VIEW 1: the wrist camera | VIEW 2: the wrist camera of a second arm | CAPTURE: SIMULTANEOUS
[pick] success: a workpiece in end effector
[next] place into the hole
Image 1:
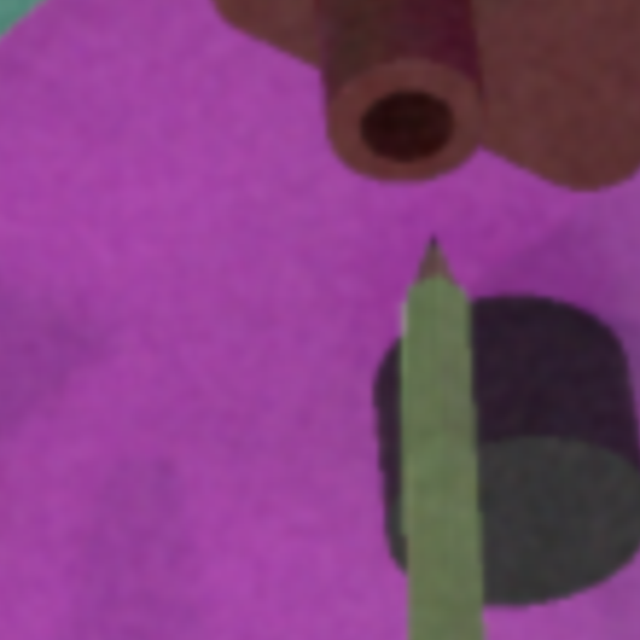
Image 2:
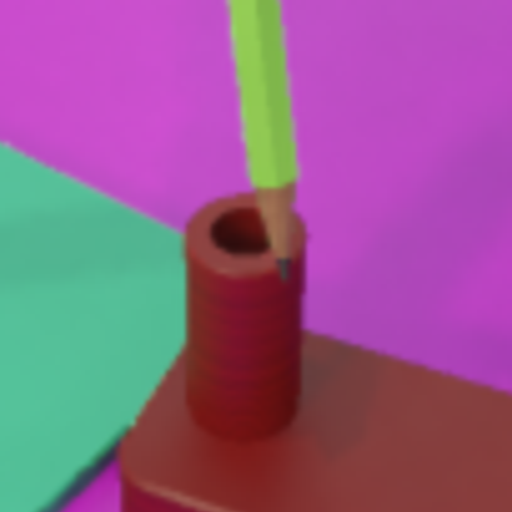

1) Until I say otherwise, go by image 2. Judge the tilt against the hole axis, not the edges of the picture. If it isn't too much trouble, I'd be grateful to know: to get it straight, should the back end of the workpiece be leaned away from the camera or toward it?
Toward

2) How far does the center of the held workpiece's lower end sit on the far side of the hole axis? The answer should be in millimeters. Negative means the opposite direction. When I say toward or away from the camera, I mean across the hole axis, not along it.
-13

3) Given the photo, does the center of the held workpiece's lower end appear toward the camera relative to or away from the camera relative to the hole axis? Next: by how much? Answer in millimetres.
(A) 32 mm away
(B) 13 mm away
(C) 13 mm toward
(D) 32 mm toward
C

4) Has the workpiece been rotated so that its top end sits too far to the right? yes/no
no

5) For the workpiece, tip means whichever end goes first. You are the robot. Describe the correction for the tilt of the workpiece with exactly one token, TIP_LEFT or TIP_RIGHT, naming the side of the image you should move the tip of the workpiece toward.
TIP_LEFT
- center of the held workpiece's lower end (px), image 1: [433, 238]
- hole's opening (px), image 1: [407, 126]
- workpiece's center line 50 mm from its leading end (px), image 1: [440, 482]
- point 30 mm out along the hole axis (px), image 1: [430, 325]
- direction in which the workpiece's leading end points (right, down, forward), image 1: [0.01, -0.52, 0.86]
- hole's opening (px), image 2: [245, 231]
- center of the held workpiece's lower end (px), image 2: [285, 280]
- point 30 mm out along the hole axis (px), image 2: [248, 59]
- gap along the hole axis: 3 mm
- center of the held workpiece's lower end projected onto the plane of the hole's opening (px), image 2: [285, 296]
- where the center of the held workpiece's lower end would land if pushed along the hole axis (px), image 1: [430, 219]

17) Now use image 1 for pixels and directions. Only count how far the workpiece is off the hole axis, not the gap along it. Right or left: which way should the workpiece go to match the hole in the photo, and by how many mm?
Left, 1 mm

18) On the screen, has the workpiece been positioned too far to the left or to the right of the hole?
It has been positioned too far to the right.

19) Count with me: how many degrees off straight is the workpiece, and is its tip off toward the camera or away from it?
17 degrees, away from the camera.
